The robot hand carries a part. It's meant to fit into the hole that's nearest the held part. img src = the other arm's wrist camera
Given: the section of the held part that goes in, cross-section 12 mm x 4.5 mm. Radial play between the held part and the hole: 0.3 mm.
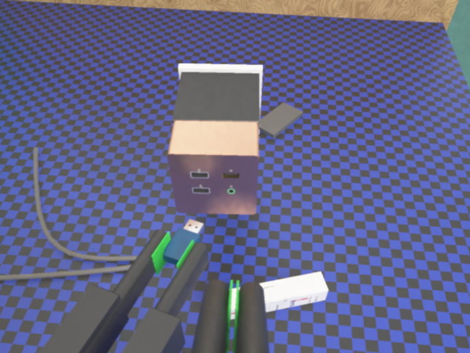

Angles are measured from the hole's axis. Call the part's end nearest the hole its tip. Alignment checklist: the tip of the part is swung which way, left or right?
right
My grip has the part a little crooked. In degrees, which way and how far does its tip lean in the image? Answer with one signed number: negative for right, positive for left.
-21°
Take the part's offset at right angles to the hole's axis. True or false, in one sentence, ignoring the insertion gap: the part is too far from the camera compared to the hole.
True, it is too far from the camera.
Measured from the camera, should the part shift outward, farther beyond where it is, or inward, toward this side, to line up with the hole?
Inward
